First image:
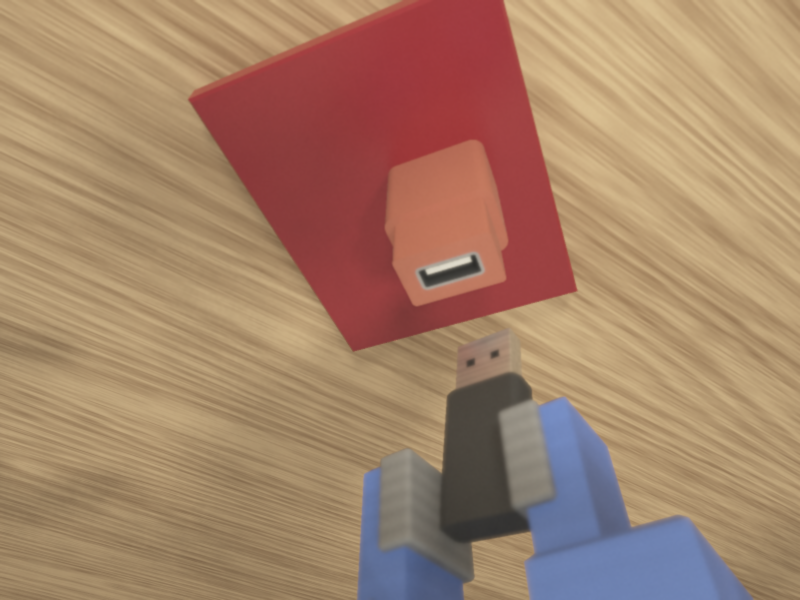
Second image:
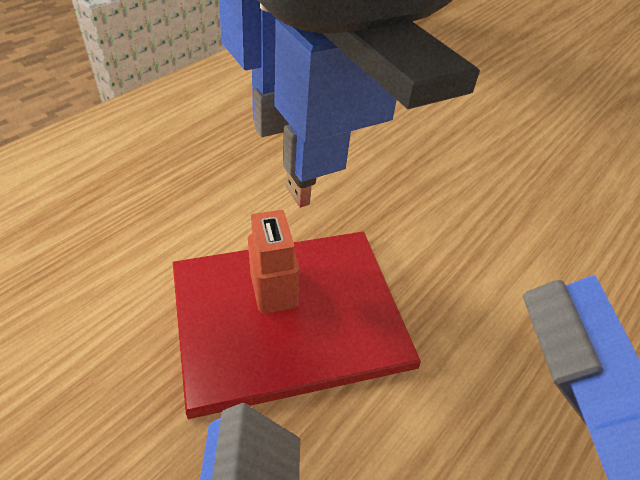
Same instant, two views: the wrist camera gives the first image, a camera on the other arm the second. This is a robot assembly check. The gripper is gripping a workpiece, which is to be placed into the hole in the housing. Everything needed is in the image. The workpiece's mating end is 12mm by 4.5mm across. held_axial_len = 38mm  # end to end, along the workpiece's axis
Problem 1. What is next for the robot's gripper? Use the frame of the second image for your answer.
Tilt the workpiece's back end 6° away from the camera, pivoting on its tip. Twist it 14° clockwise, as seen from its back end. Move the workpiece 9.9 mm left and 6.0 mm toward the camera. Then push it straight in.
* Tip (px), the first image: [488, 343]
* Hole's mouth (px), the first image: [449, 271]
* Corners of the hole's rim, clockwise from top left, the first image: [417, 271], [475, 253], [481, 271], [425, 287]
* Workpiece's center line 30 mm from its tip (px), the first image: [488, 479]
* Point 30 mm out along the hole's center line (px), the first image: [458, 382]
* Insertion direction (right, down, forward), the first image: [0.01, -0.66, 0.75]
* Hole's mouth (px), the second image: [272, 230]
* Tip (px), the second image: [297, 195]
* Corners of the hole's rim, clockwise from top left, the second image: [263, 219], [275, 218], [281, 240], [268, 242]
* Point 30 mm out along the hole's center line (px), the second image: [270, 169]
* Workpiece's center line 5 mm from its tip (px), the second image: [298, 186]
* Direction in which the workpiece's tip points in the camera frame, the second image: [-0.08, 0.61, 0.79]
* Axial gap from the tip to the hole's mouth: 12.3 mm
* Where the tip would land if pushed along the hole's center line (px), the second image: [297, 218]
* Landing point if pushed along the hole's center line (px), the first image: [482, 302]
